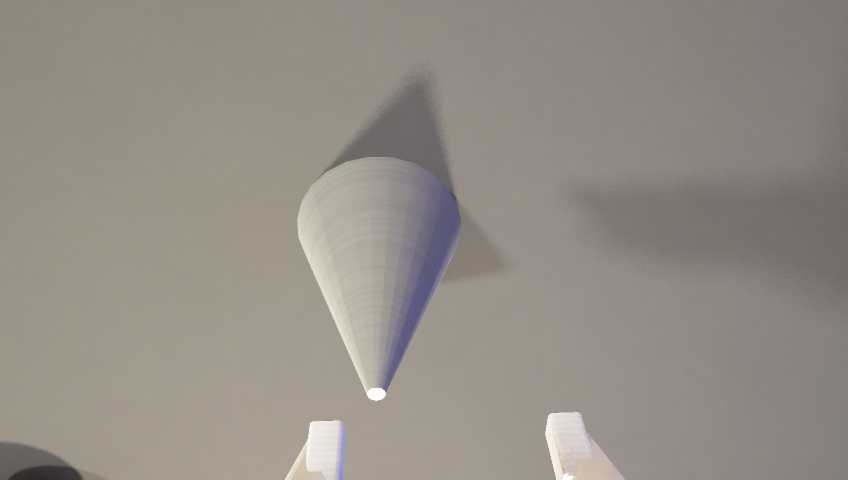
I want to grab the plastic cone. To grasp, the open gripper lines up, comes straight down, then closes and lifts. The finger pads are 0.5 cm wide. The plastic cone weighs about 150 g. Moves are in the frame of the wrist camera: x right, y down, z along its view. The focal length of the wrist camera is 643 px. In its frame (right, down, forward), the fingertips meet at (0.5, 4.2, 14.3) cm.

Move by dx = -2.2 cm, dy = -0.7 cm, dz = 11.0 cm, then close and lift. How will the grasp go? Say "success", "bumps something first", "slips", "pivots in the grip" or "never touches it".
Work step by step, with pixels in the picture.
Open fingertips: (323, 329) and (438, 325)
Their height above the table: 6.3 cm
Way in: clear.
The fingers overlap it by 3.8 cm from their tips.
Width at the pads: 3.1 cm
Once gripped, the pads press on it about 20° from head-on.
Weight: about 150 g
Center of mass: (379, 264), 0.4 cm horizontally from the middle of where it's gripped
The pads can hold that.
Answer: success

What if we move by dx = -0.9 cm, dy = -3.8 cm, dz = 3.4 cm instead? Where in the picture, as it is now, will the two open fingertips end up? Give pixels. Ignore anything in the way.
(327, 254) and (490, 250)

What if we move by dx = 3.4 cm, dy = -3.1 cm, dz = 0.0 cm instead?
(500, 291) and (699, 285)
